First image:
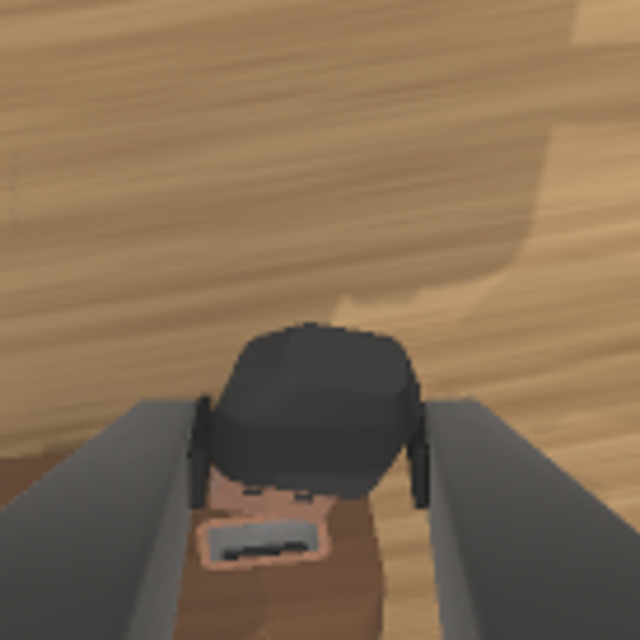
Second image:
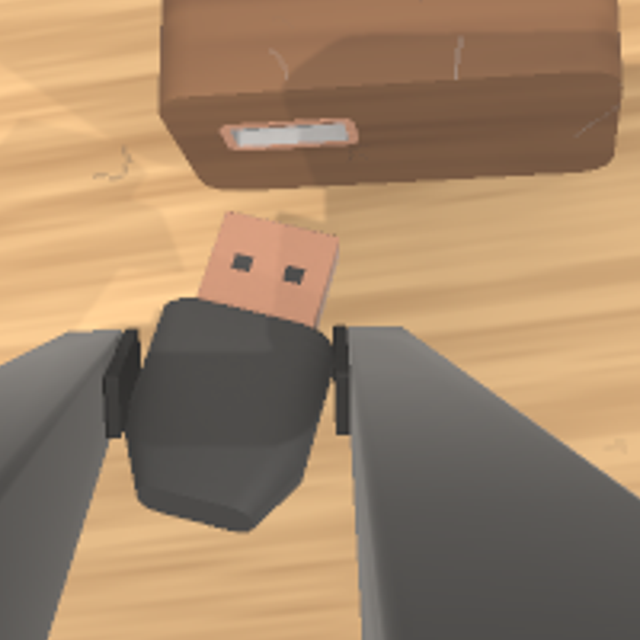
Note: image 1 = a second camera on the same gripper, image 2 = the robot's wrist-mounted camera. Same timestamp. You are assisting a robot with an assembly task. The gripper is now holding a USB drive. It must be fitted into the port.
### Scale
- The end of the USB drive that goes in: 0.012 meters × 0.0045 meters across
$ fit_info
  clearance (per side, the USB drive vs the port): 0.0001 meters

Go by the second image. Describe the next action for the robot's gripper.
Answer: Swing the USB drive's rear end 15° right and 13° farther from the camera, pivoting on its tip. Turn it 8° counterclockwise, as seen from its rear end. Shift the USB drive 0.0006 m right and 0.0038 m farther from the camera. Then guide it straight in.

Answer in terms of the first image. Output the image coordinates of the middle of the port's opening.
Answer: x=263, y=539

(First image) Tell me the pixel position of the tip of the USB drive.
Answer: x=266, y=497

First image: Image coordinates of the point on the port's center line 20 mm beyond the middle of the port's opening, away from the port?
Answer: x=261, y=424

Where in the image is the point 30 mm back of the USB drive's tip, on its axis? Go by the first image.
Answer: x=344, y=365

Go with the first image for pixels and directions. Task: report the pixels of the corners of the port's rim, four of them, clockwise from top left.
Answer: x=206, y=528, x=314, y=516, x=320, y=550, x=211, y=562

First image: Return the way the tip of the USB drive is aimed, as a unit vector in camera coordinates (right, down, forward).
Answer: [-0.26, 0.43, 0.86]

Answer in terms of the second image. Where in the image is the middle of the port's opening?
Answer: x=289, y=134

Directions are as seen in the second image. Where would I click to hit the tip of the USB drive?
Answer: x=283, y=234

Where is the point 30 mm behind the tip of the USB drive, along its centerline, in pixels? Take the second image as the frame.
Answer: x=198, y=497

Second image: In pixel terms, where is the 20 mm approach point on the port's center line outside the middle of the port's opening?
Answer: x=288, y=313

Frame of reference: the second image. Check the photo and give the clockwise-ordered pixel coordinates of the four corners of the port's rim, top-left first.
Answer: x=229, y=129, x=343, y=122, x=349, y=140, x=238, y=146

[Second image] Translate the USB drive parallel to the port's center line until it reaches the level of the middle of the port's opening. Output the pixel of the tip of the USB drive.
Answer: x=284, y=120

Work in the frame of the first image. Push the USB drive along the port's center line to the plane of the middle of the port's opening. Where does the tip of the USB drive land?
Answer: x=267, y=567
